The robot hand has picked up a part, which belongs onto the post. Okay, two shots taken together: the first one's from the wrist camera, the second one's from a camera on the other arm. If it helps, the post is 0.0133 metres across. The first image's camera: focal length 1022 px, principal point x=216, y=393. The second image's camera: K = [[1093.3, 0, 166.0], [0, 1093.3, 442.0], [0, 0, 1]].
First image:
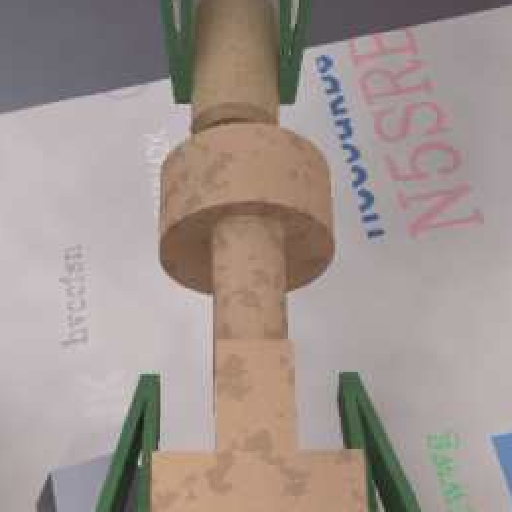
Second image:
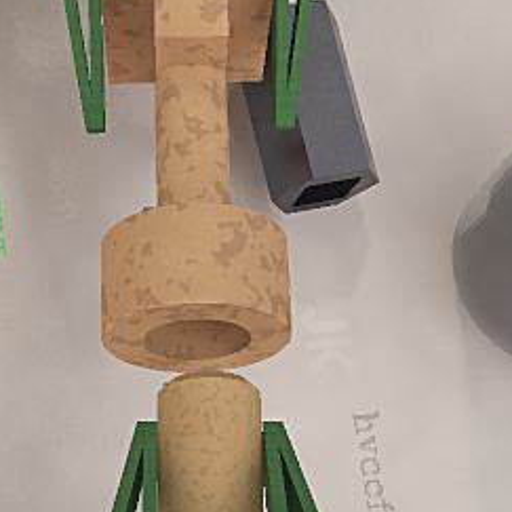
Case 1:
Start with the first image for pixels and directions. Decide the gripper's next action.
Move the part 1.5 mm to the left and 0.6 mm nearer to the camera. Then push it straight on.

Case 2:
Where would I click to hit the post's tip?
x=234, y=139

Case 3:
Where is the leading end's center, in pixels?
x=244, y=178

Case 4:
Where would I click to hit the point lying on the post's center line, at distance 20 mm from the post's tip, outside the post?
x=234, y=254

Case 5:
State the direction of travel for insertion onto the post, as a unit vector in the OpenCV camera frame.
[0.01, -0.91, 0.41]

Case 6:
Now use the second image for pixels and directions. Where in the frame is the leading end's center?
x=196, y=340

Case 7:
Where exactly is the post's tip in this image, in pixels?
x=208, y=385

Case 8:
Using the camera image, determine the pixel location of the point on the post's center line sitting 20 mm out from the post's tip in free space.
x=206, y=246

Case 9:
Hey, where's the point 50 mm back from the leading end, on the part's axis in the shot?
x=186, y=16

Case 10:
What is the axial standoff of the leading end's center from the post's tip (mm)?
6.5 mm

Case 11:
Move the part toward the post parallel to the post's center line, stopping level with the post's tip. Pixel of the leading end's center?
x=197, y=387

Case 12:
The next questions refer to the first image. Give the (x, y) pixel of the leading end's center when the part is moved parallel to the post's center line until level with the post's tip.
x=244, y=142

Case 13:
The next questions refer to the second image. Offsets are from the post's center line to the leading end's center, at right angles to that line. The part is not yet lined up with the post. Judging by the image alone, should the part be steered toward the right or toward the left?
Toward the right

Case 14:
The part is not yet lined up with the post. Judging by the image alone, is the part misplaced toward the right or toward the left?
Toward the left
